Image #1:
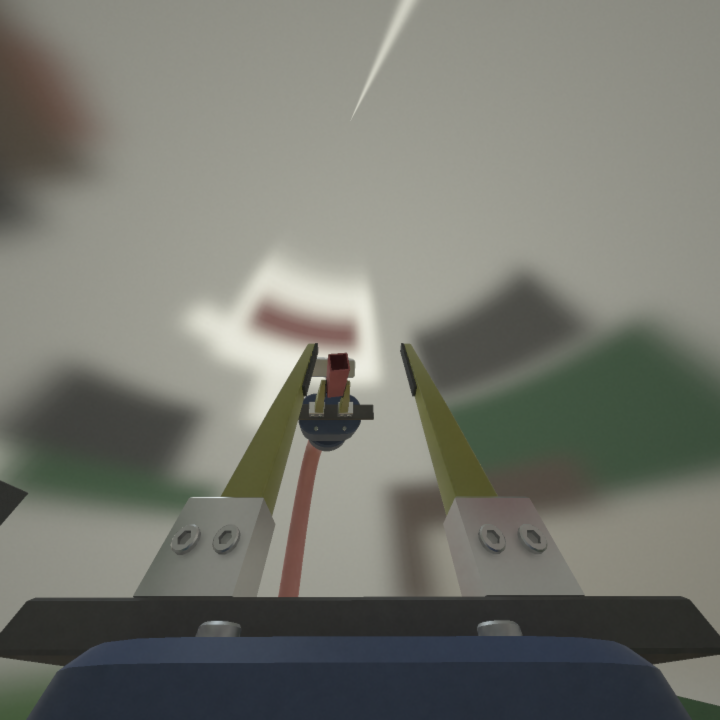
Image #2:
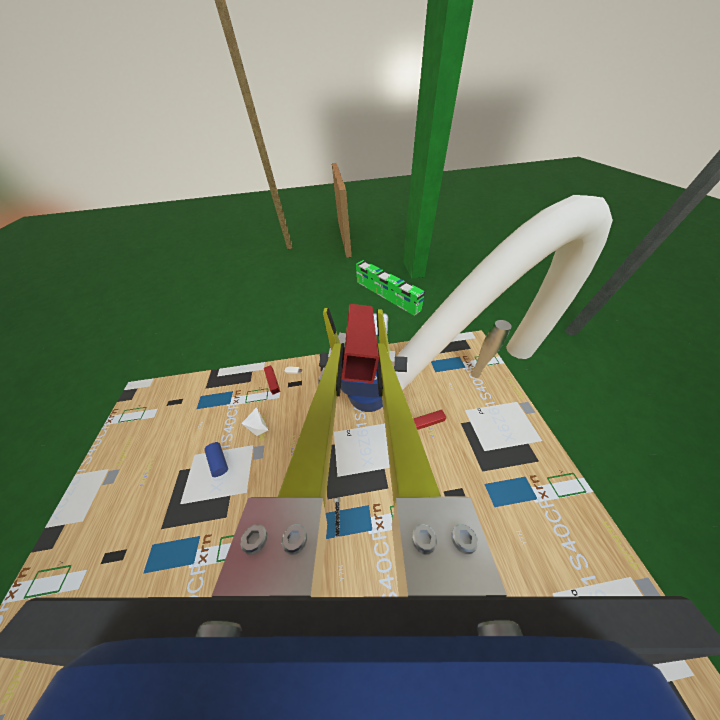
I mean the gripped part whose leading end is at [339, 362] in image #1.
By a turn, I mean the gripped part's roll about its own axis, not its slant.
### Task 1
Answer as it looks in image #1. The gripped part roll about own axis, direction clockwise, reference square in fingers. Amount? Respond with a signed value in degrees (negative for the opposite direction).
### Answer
-7.6
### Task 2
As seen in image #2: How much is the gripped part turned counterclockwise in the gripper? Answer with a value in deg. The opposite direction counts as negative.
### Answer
-7.6
